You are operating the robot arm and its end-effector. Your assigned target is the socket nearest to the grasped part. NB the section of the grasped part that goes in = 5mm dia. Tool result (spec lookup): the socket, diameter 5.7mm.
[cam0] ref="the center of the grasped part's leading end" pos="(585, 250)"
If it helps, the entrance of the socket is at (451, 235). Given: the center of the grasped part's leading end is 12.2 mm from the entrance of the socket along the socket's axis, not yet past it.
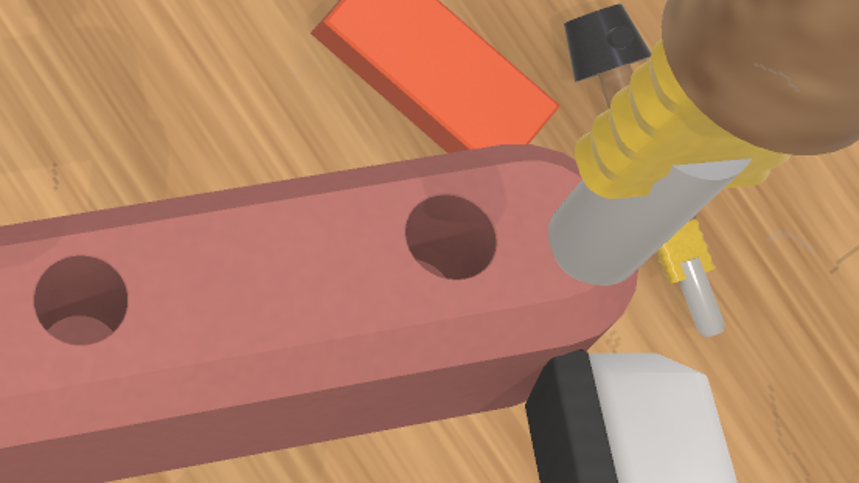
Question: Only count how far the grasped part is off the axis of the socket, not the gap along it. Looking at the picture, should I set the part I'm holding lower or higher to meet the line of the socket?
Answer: higher

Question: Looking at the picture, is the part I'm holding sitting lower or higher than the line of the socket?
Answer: lower

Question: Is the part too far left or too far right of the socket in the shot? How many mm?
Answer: Right, 3.7 mm

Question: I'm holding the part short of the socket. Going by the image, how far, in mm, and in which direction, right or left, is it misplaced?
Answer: 3.7 mm, right

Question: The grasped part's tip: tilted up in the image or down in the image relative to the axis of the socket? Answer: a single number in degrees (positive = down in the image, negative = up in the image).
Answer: 0.6

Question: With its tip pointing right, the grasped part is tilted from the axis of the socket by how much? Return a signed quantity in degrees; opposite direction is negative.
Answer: -3.0
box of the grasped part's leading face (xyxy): [552, 219, 618, 282]
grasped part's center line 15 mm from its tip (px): (708, 121)
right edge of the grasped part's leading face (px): (618, 251)
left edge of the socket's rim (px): (406, 235)
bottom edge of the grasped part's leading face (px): (590, 282)
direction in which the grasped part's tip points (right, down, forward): [-0.09, 0.49, 0.87]
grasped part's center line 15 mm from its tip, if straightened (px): (691, 123)
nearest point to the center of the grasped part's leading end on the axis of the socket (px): (502, 150)
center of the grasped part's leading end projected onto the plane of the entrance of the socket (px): (522, 326)
